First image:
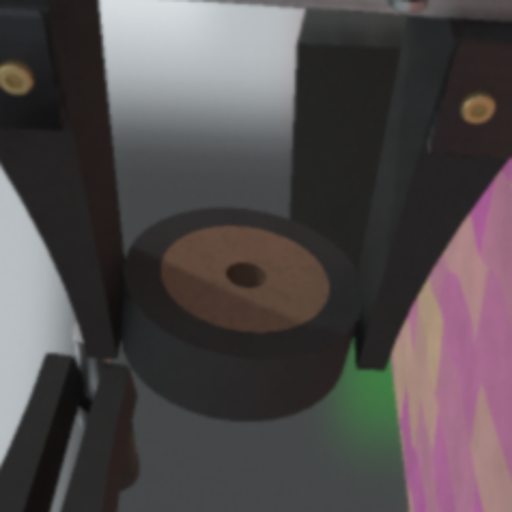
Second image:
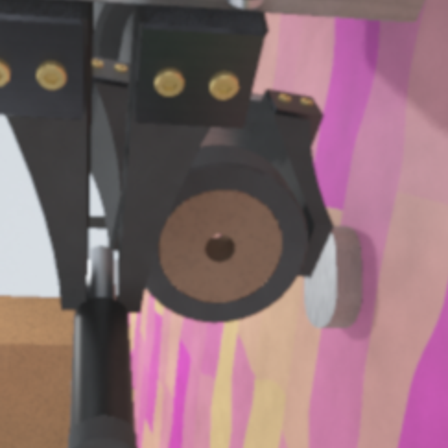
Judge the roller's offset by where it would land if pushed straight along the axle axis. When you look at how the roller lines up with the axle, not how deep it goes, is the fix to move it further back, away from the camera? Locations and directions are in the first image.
Yes
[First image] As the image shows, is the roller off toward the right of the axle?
Yes
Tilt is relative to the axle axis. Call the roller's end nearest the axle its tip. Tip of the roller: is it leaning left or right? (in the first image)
Left.
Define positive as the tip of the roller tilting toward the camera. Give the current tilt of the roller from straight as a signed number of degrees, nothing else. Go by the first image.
9
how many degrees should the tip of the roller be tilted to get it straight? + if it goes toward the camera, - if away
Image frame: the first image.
-9°
